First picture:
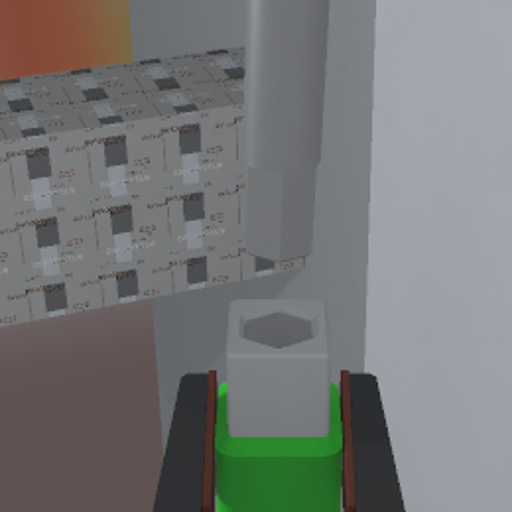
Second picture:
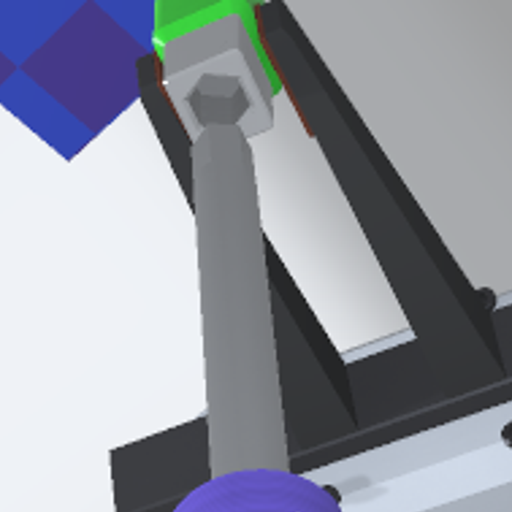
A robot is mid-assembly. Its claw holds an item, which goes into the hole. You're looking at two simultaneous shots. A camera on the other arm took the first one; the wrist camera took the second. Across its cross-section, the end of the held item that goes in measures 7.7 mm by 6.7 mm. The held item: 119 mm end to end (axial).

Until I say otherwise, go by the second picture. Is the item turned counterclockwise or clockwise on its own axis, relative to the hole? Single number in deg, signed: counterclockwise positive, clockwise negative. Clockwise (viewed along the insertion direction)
2.0
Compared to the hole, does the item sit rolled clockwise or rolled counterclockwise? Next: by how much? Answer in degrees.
counterclockwise, 2.0°
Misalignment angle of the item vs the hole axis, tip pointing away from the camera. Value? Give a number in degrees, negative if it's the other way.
0.9
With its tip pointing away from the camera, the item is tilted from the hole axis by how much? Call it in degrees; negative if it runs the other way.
0.9
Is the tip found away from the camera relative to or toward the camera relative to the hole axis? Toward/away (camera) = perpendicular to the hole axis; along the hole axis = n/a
away
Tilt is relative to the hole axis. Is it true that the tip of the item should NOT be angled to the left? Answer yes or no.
yes
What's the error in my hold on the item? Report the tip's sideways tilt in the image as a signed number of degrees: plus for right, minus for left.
-2.0°
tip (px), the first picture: (277, 248)
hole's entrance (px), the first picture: (278, 325)
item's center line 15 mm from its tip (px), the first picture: (283, 110)
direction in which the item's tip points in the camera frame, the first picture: [-0.03, 0.87, 0.50]
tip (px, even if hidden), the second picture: (221, 147)
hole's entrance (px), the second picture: (219, 105)
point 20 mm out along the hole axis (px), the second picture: (220, 184)
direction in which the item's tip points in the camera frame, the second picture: [-0.04, -0.70, 0.72]
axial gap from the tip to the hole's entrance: 9.6 mm
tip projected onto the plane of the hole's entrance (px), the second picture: (221, 109)
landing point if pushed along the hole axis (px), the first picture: (278, 328)
